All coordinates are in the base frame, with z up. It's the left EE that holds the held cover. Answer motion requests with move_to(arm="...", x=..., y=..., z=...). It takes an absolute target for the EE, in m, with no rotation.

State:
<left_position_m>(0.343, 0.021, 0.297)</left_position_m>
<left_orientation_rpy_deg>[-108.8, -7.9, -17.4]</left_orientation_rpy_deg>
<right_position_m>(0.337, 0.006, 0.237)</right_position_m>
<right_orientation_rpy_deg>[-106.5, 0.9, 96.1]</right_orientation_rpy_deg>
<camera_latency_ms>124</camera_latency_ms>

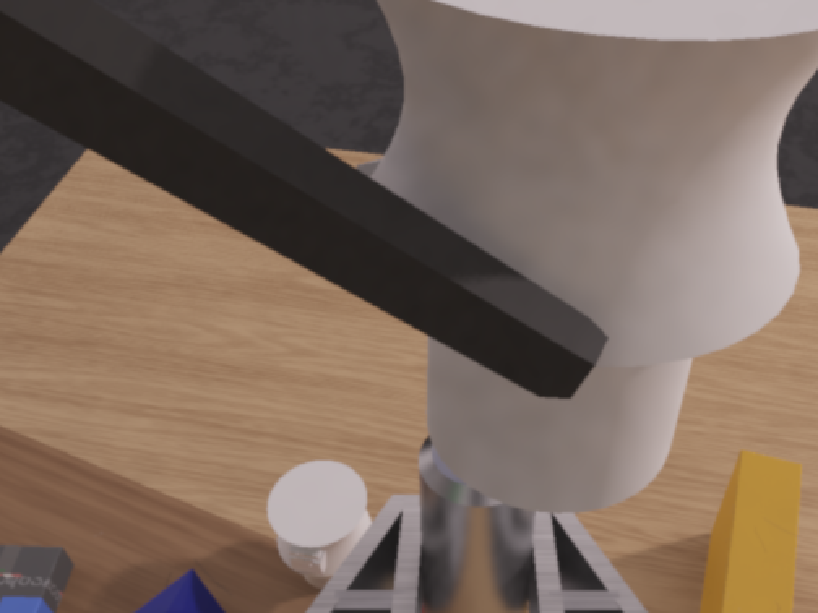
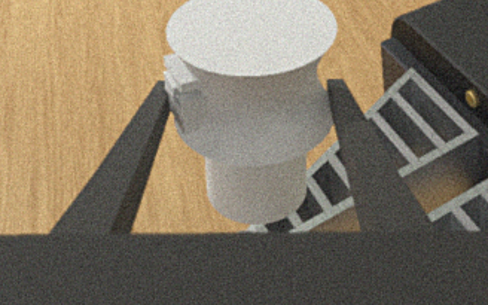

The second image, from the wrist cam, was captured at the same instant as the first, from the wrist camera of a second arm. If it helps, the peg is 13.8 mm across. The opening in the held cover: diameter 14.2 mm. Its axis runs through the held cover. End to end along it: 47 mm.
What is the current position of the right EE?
(0.337, 0.006, 0.237)
